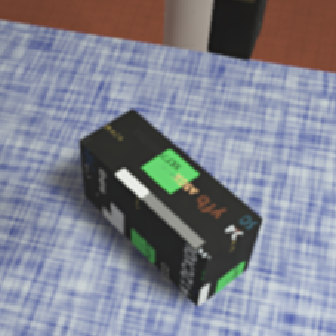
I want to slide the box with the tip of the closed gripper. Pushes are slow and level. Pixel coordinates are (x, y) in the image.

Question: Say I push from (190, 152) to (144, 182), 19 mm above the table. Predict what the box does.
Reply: It slides, and turns counterclockwise by about 25° (seen from above).
